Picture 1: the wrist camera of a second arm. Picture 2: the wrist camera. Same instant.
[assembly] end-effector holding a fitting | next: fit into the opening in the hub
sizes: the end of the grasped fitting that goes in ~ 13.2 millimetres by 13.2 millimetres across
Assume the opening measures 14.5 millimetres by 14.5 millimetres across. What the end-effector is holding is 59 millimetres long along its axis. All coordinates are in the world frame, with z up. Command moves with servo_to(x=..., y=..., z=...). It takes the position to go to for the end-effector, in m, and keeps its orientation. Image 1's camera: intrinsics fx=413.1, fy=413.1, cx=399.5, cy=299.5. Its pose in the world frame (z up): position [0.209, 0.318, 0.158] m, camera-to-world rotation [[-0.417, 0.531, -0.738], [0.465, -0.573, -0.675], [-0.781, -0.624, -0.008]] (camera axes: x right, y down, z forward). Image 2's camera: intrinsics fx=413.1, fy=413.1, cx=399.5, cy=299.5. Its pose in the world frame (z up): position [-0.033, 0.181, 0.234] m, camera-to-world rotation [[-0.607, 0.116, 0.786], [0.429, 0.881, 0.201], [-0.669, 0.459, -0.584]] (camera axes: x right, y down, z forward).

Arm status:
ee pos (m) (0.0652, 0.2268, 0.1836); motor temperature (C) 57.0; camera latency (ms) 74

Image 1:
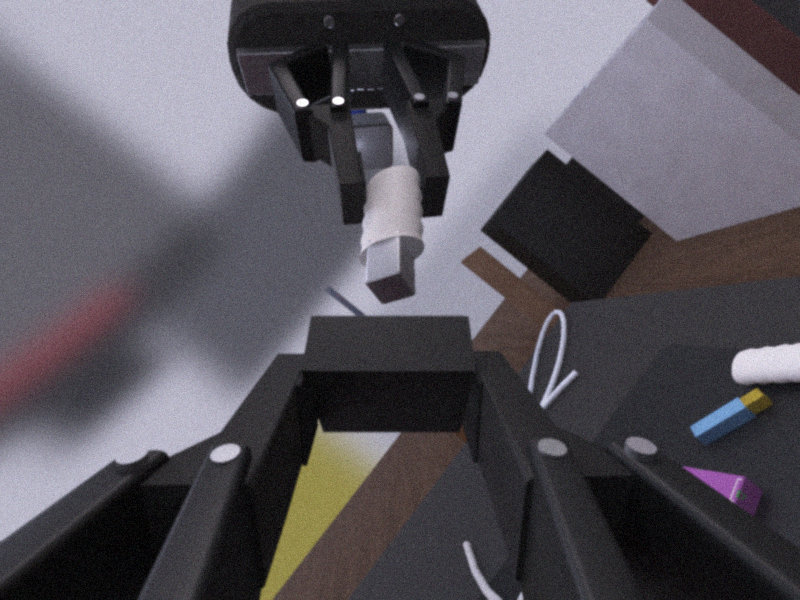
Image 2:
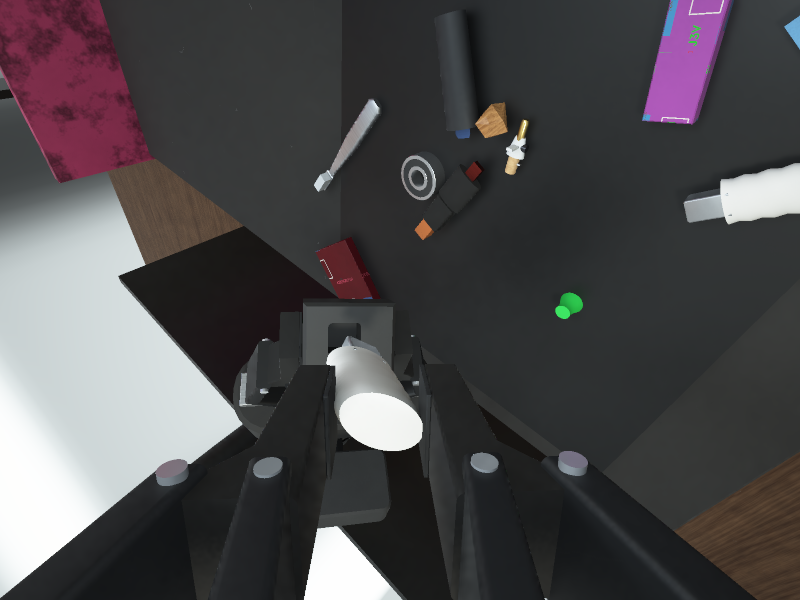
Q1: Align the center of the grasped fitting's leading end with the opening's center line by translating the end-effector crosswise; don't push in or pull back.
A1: servo_to(x=0.0655, y=0.2243, z=0.1842)
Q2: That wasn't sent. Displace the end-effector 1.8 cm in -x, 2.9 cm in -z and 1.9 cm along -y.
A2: servo_to(x=0.0472, y=0.2078, z=0.1546)
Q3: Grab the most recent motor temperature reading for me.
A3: 57.0 C
